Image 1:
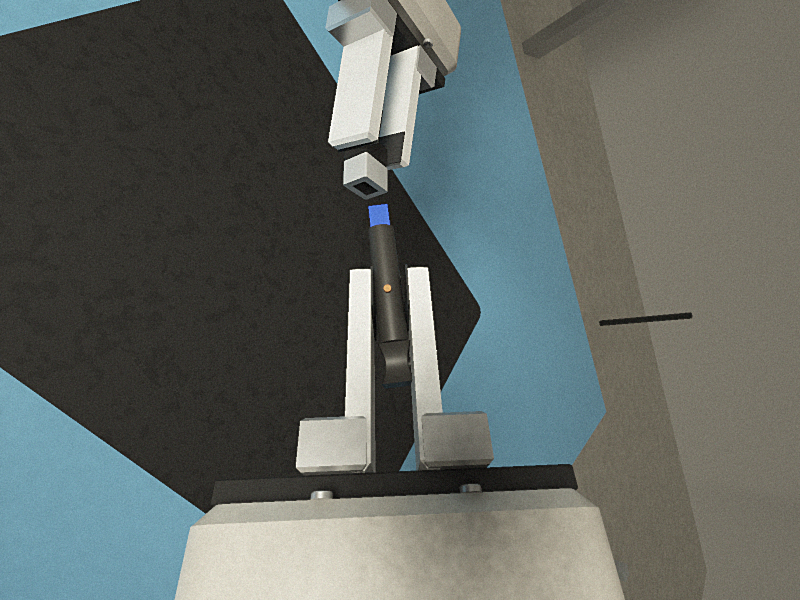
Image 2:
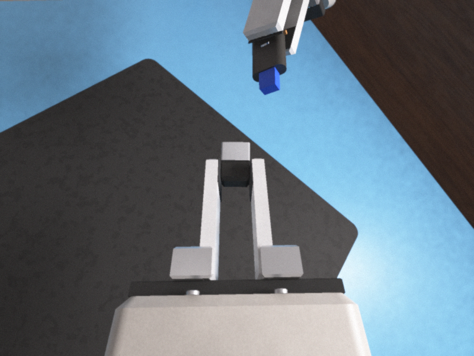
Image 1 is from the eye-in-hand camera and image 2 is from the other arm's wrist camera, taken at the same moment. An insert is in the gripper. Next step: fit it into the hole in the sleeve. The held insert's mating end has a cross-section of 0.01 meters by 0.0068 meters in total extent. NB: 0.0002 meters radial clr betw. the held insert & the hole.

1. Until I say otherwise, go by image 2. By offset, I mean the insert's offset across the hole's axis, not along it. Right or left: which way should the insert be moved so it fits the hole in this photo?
left
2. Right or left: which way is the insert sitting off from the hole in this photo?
right
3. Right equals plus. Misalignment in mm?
20.7 mm
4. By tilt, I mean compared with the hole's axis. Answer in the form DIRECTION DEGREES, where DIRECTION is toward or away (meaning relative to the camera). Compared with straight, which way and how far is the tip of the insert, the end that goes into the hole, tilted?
away 8
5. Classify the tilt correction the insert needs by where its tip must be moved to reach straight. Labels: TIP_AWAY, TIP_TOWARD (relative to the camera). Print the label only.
TIP_TOWARD
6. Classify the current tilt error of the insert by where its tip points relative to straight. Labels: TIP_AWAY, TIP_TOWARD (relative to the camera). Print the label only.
TIP_AWAY
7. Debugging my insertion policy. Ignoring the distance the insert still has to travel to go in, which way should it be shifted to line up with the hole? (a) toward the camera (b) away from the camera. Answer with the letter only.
b
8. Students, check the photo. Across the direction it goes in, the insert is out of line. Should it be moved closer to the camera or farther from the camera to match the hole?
Farther
